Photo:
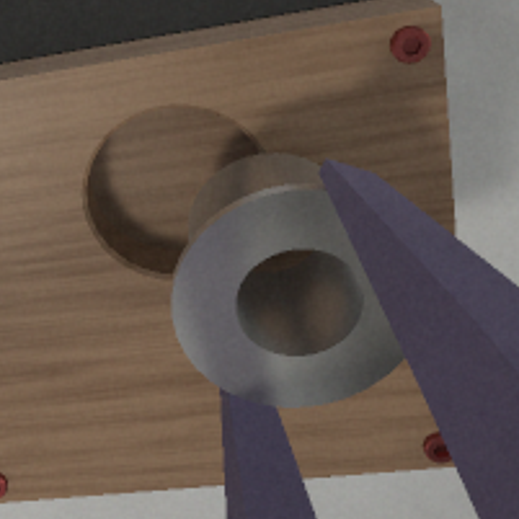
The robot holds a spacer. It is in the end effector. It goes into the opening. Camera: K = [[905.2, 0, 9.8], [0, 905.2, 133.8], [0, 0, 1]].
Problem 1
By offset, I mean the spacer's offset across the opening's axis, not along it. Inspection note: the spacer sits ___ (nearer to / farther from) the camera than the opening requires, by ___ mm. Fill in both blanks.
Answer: Farther from, 8 mm

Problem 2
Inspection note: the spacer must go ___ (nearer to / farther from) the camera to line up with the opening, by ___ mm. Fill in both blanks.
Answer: Nearer to, 8 mm

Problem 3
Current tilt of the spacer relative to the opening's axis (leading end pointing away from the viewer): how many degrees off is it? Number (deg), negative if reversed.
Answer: -2.6

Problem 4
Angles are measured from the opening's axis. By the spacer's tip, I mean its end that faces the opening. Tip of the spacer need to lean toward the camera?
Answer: No

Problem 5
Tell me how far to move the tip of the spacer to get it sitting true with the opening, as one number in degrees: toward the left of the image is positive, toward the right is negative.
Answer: -2.0°

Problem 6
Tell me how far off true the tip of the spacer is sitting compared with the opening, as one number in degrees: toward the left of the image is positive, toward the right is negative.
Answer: 2.0°
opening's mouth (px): [177, 195]
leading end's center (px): [268, 226]
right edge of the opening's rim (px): [269, 177]
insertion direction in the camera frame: [0.13, -0.33, 0.93]
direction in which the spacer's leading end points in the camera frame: [0.08, -0.36, 0.93]
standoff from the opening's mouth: 3 mm
